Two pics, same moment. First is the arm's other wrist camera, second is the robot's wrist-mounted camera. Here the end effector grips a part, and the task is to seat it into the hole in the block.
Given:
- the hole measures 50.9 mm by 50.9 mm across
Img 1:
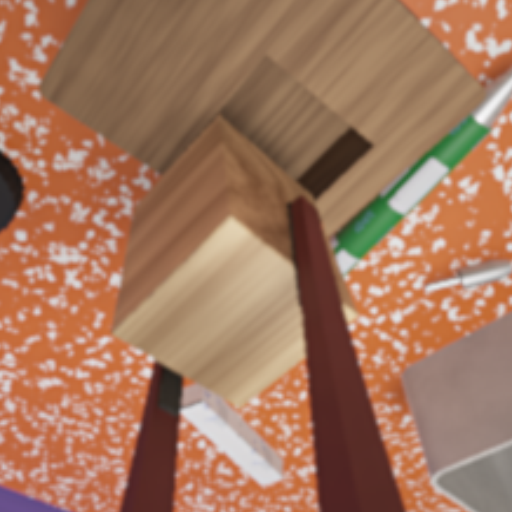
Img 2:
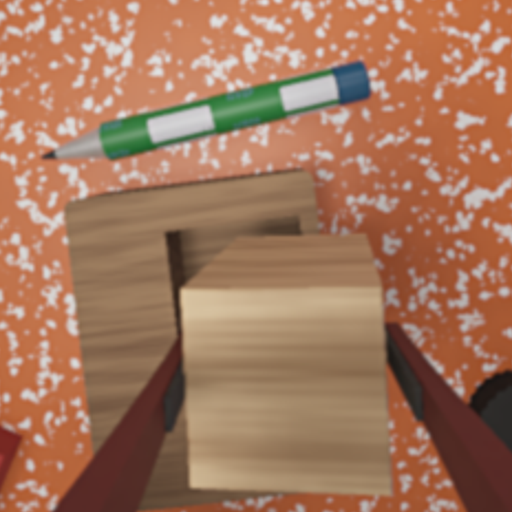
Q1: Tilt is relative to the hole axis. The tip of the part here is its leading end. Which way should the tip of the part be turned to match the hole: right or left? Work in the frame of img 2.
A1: Left

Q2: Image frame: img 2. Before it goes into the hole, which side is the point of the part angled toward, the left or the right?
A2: It's angled toward the right.

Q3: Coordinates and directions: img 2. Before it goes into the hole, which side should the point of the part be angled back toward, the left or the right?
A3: It should be angled back toward the left.

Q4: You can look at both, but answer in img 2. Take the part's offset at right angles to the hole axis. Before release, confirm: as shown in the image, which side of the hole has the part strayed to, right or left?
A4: Right

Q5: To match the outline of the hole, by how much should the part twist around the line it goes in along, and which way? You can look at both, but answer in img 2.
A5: Anticlockwise, 4°.

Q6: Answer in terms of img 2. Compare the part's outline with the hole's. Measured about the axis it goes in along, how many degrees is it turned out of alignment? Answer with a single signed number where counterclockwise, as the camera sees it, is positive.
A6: -4 degrees
